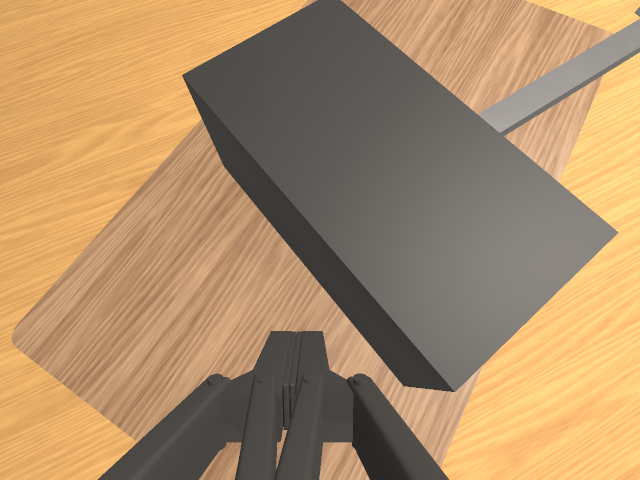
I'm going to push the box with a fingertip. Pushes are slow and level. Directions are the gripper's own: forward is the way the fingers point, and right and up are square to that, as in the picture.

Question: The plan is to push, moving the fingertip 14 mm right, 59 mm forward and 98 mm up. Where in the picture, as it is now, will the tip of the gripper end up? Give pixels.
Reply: (327, 127)

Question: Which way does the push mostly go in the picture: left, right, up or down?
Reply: up

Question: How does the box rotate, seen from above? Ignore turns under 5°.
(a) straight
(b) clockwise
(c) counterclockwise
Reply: b
